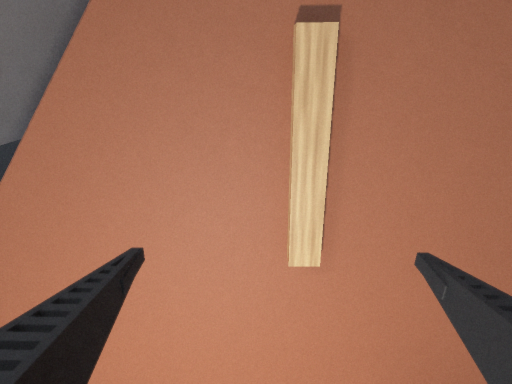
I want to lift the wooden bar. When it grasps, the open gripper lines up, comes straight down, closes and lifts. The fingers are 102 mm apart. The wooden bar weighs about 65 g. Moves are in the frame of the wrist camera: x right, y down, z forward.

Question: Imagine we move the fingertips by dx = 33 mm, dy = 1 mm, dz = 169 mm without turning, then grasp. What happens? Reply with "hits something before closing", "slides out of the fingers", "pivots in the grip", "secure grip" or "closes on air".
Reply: secure grip

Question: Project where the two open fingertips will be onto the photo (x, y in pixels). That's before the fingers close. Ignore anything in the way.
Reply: (246, 218) and (357, 220)

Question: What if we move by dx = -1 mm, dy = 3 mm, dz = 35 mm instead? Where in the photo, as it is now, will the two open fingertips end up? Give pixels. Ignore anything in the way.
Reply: (167, 245) and (375, 248)

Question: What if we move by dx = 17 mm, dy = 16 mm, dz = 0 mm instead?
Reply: (189, 296) and (460, 301)

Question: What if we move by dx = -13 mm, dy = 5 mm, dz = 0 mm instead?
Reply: (109, 266) and (380, 270)

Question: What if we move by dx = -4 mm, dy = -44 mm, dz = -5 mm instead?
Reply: (127, 133) and (410, 138)

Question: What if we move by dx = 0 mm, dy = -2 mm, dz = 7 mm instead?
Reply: (149, 246) and (405, 250)

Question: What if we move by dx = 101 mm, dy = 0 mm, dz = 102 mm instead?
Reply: (340, 224) and (485, 227)

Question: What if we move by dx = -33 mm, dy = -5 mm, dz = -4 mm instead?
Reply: (50, 242) and (331, 247)

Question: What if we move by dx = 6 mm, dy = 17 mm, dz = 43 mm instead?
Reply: (185, 269) and (383, 273)
